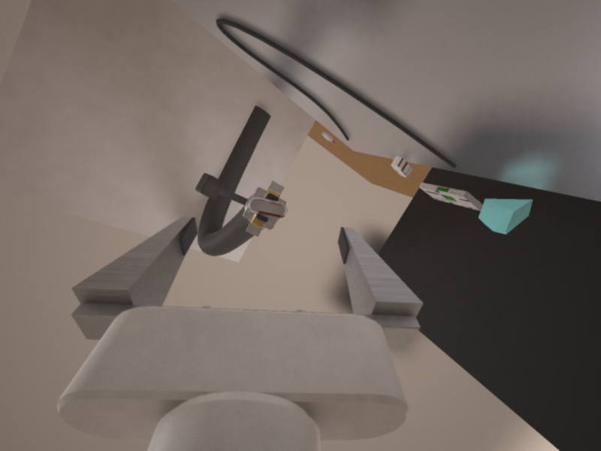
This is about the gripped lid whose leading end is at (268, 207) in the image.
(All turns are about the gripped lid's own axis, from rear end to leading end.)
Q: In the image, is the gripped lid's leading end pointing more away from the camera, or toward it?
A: Toward
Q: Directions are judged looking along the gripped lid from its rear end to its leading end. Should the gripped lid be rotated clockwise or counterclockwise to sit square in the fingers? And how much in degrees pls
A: Counterclockwise, 16°
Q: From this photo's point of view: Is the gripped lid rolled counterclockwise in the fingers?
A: Yes
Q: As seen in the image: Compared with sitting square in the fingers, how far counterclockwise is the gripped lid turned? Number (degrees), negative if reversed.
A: 16
